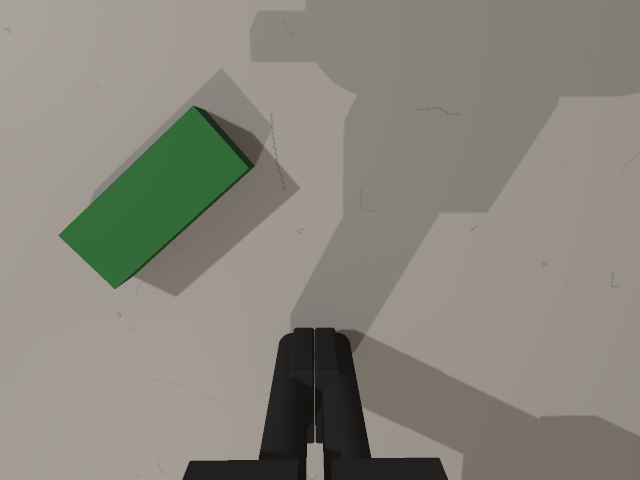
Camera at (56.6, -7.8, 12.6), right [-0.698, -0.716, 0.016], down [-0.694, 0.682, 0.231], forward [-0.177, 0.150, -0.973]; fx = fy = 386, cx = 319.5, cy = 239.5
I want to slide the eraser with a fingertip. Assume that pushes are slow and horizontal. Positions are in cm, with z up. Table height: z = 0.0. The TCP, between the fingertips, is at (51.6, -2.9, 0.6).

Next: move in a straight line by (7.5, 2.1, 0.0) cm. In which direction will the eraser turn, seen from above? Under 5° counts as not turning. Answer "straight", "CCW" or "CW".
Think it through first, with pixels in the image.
The push goes from (314, 357) to (100, 247).
In the image, it goes mostly left.
The center of mass is at (160, 199).
The push's line passes below the center of mass.
Pushing left, below the center of mass, turns it clockwise.
Answer: CW
